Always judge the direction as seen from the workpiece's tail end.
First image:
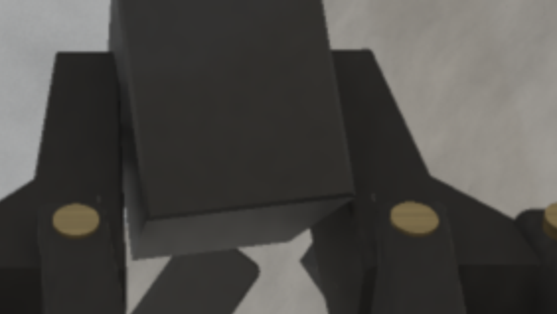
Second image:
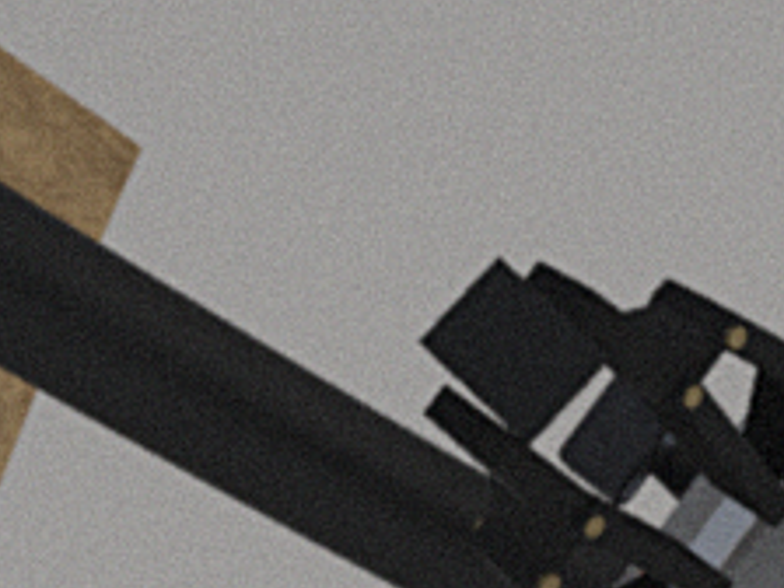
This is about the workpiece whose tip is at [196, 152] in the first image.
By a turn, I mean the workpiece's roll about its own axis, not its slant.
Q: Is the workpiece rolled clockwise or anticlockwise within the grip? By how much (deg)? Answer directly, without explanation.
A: 6.4 deg anticlockwise
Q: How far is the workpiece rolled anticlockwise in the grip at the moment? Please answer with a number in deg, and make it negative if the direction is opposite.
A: 6.4
